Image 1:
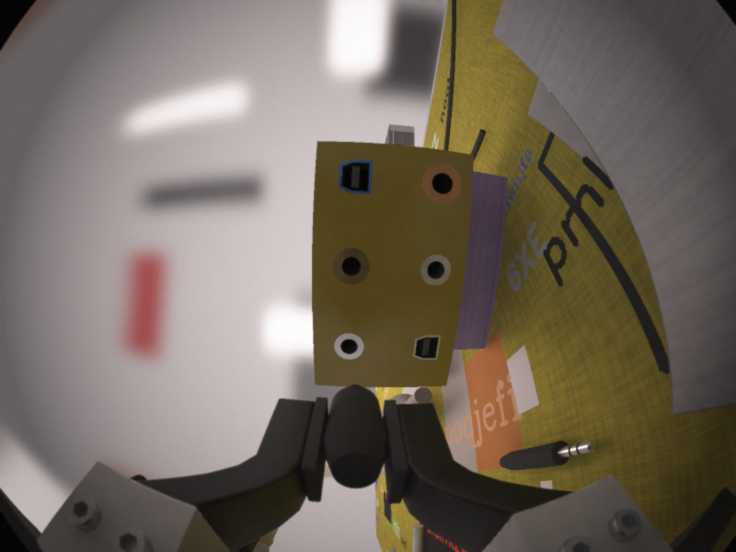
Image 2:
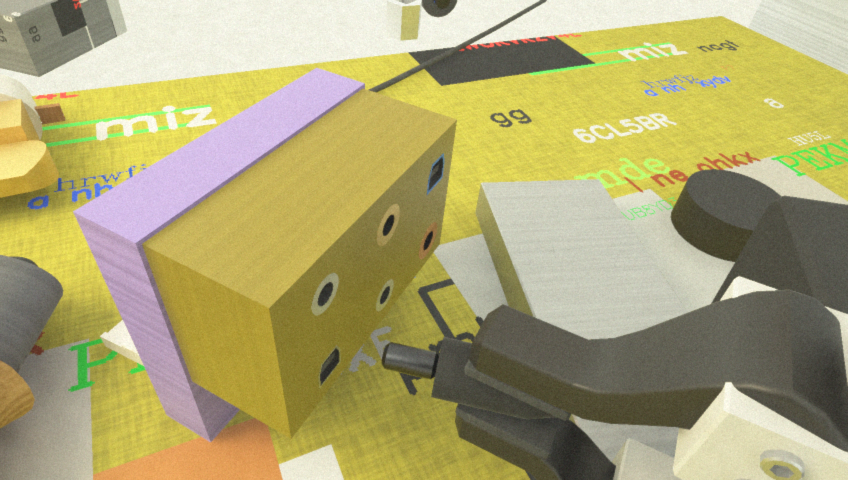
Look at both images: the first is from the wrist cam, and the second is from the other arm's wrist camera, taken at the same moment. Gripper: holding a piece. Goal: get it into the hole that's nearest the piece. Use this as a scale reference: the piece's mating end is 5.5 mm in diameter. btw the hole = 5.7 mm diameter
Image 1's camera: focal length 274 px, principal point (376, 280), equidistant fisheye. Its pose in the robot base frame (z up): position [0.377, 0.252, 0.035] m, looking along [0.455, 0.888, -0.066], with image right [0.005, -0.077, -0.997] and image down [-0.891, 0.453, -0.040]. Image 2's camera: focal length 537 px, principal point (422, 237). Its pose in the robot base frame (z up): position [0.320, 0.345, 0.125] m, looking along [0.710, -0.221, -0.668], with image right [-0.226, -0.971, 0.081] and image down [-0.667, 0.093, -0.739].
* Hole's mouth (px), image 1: (349, 346)
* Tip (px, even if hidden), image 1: (355, 392)
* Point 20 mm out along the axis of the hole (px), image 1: (346, 380)
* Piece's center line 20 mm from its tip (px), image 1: (355, 425)
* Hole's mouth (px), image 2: (325, 294)
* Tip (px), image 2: (383, 354)
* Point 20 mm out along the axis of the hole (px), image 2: (407, 333)
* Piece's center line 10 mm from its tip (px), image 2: (432, 365)
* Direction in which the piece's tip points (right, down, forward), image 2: [-0.98, -0.20, 0.09]
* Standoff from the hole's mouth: 17.8 mm
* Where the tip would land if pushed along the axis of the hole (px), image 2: (310, 318)
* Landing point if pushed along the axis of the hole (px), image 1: (355, 360)
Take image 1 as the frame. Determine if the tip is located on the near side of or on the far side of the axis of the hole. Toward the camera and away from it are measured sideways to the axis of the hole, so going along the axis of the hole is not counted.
Far side
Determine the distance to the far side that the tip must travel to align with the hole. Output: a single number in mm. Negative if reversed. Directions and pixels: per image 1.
-5.4
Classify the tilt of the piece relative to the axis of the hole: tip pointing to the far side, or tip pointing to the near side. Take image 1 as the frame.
Far side
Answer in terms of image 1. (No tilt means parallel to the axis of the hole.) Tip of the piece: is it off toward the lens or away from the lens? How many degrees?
Away from the lens, 16°
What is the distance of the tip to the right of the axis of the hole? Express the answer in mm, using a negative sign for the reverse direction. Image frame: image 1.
2.5
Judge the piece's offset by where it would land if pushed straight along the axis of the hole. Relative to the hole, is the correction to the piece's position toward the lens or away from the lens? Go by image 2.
Away from the lens
